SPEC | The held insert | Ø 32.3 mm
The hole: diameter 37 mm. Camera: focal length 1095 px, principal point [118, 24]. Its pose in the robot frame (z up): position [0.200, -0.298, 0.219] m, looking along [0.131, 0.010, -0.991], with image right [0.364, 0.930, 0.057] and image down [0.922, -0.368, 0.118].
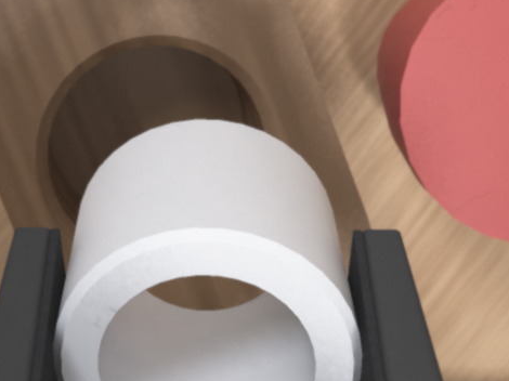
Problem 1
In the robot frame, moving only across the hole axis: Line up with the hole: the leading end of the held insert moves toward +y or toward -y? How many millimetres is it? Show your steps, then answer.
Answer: Move to the right ≈ -1.7 mm, along [0.36, 0.93, 0.00]
Move toward the bottom of the picture ≈ 0.9 mm, along [0.93, -0.36, 0.00]
y: -1.7 × 0.93 + 0.9 × -0.36 = -1.9 mm
Answer: -y, 1.9 mm

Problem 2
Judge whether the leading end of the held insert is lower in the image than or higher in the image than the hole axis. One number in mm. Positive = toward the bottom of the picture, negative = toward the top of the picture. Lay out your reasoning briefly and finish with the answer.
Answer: Leading end at [205, 235], hole at [158, 156]
Gap along the axis ≈ 45.4 mm
Pushed straight in, it lands at [168, 151]
Its miss has a component of 5.3 px toward the top of the picture
Scale that way ≈ 5.86 px/mm
Offset = 5.3 / 5.86 = 0.9 mm
Answer: -0.9

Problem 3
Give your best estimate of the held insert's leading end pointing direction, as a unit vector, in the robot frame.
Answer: [-0.18, 0.20, -0.96]

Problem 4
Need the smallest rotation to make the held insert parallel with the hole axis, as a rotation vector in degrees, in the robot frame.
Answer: [-12, -10, 0]

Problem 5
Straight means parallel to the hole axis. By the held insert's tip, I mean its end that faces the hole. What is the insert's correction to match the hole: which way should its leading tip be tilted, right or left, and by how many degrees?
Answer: Left, 7 degrees

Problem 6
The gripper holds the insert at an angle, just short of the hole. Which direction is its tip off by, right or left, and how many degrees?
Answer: Right, 7 degrees

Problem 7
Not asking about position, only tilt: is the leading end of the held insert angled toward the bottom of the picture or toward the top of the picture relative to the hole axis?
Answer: Up

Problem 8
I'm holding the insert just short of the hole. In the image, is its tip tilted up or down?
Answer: Up

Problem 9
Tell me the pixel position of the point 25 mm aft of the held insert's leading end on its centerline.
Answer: [206, 363]

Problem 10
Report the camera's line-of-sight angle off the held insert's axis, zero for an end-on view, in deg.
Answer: 32°

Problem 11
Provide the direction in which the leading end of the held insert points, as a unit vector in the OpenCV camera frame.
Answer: [0.07, -0.36, 0.93]

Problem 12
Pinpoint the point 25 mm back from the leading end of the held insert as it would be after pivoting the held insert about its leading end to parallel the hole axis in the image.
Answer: [237, 310]
